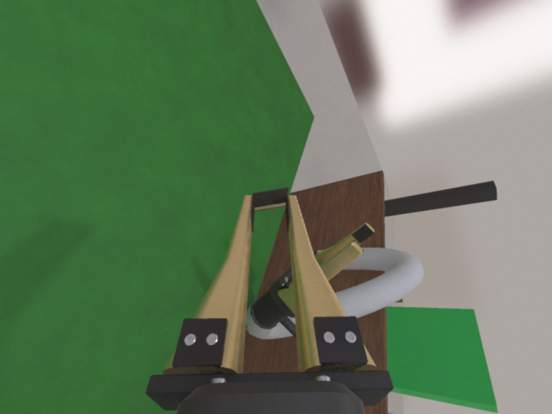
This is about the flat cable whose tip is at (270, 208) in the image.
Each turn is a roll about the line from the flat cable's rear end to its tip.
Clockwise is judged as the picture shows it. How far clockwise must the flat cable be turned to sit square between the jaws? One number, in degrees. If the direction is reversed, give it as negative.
+10
